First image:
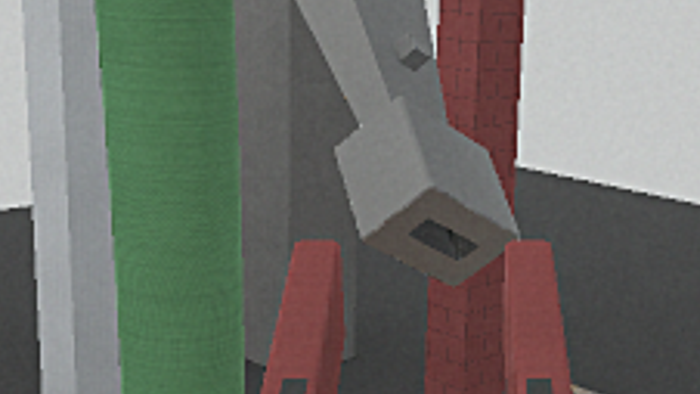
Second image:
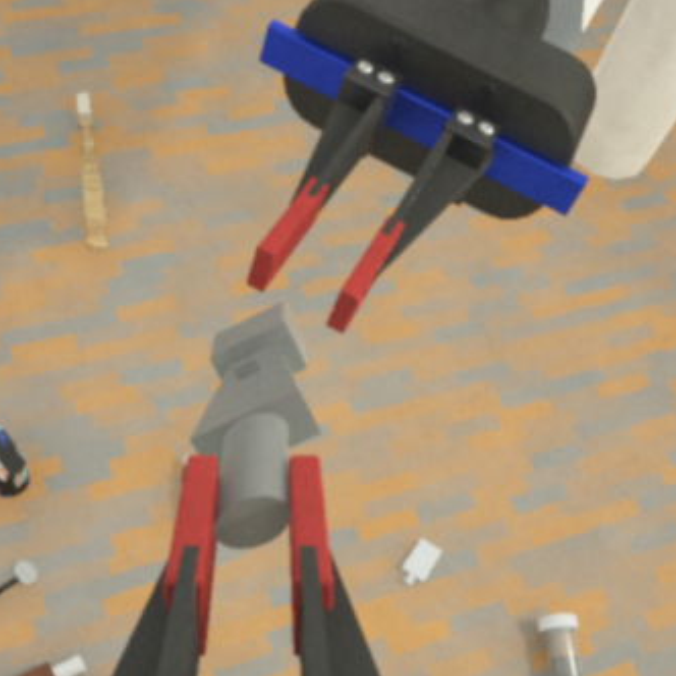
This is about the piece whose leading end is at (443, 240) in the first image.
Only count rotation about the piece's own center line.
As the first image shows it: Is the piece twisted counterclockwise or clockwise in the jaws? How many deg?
27° clockwise
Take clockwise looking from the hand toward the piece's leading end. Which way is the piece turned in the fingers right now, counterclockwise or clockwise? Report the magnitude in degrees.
27° counterclockwise
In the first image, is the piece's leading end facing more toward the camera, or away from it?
toward
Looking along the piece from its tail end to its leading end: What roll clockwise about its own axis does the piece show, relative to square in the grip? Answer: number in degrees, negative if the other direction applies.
-27
